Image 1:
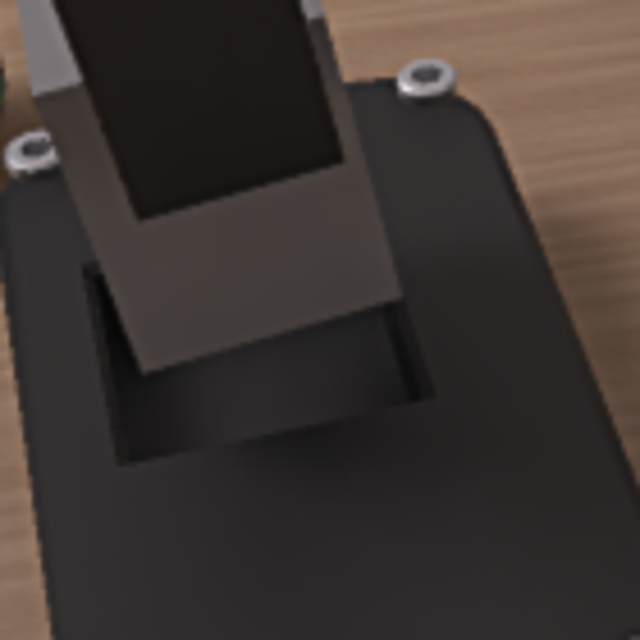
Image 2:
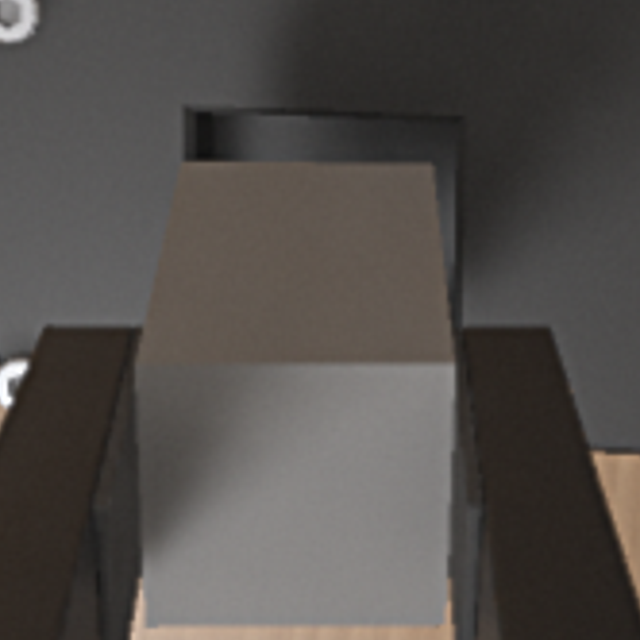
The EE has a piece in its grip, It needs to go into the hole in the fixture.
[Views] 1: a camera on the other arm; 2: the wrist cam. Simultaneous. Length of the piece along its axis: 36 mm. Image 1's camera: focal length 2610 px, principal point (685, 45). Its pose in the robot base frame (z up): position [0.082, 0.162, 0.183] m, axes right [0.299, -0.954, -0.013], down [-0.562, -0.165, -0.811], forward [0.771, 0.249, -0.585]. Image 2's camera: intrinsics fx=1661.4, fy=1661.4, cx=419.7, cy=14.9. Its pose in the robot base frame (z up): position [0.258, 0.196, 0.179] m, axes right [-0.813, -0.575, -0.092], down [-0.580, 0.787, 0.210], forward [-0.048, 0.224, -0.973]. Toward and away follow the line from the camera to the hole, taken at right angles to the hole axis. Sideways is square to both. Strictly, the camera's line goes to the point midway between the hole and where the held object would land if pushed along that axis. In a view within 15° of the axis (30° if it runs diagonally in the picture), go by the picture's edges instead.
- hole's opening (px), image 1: (252, 328)
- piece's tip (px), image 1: (250, 240)
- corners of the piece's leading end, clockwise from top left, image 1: (107, 185), (350, 117), (402, 297), (143, 373)
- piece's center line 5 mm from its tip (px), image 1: (239, 204)
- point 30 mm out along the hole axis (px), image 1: (215, 72)
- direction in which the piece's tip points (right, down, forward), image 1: [0.10, 0.70, 0.71]
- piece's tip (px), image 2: (306, 274)
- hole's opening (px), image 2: (322, 246)
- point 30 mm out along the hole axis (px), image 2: (270, 367)
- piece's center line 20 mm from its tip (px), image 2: (301, 387)
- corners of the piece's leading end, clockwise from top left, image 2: (180, 162), (432, 163), (425, 380), (186, 380)
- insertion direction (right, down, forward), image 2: [0.09, -0.21, 0.97]
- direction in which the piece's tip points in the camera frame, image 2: [-0.04, -0.34, 0.94]
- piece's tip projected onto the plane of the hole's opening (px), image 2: (323, 237)
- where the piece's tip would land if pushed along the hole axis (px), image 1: (263, 326)

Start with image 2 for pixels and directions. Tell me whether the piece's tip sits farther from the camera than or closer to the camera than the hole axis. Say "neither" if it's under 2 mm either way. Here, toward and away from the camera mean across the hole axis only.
neither

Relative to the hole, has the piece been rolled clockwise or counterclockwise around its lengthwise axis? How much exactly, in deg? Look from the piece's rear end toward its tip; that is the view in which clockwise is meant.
0.8° clockwise

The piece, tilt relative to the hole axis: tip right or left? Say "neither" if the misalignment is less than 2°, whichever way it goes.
left

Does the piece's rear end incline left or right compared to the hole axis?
right

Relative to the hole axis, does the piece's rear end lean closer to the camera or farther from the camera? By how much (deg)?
4.0° farther

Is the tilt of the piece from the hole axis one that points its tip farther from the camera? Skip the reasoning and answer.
no
